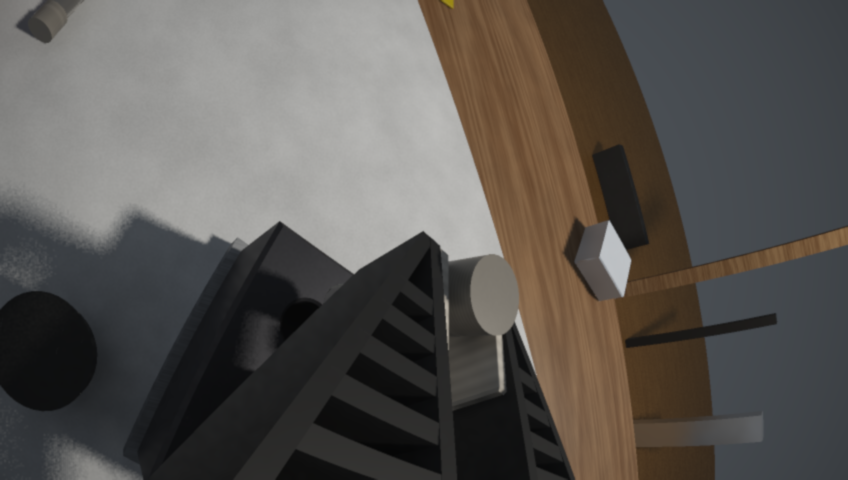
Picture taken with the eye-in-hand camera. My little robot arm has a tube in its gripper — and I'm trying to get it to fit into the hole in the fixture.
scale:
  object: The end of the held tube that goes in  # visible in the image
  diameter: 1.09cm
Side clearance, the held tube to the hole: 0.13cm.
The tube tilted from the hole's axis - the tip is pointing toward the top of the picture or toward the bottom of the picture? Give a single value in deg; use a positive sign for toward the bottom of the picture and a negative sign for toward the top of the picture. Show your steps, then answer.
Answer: Tip at [340, 307]
30 mm back along its center line: [431, 300]
If it were straight, that would be at [422, 288]
The difference has a component of 13.6 px toward the bottom of the picture
At about 5.51 px/mm, that's 13.6 / 5.51 = 2.5 mm
Its rear end leans asin(2.5 / 30) = 5° that way, so its tip points toward the top of the picture
Final answer: -5
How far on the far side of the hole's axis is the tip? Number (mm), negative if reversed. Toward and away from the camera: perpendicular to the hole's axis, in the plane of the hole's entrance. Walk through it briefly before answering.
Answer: Tip at [340, 307], hole at [307, 326]
Gap along the axis ≈ 12.1 mm
Pushed straight in, it lands at [318, 312]
Its miss has a component of 14.0 px to the far side
Scale that way ≈ 3.47 px/mm
Offset = 14.0 / 3.47 = 4.0 mm
Final answer: 4.0
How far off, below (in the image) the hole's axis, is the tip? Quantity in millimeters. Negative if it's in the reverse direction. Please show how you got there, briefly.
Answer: Tip at [340, 307], hole at [307, 326]
Gap along the axis ≈ 12.1 mm
Pushed straight in, it lands at [318, 312]
Its miss has a component of 12.4 px toward the top of the picture
Scale that way ≈ 3.9 px/mm
Offset = 12.4 / 3.9 = 3.2 mm
Final answer: -3.2
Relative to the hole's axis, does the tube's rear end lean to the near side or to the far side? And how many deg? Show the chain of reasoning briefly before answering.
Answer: Tip at [340, 307]
30 mm back along its center line: [431, 300]
If it were straight, that would be at [422, 288]
The difference has a component of 7.1 px to the far side
At about 4.16 px/mm, that's 7.1 / 4.16 = 1.7 mm
Its rear end leans asin(1.7 / 30) = 3° that way, so its tip points to the near side
Final answer: 3° to the far side
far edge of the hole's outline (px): [329, 322]
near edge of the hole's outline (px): [283, 331]
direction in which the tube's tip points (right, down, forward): [-0.70, 0.16, 0.70]
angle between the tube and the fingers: 68°
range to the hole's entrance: 11.1 cm
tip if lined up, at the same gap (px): [328, 323]
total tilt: 6°
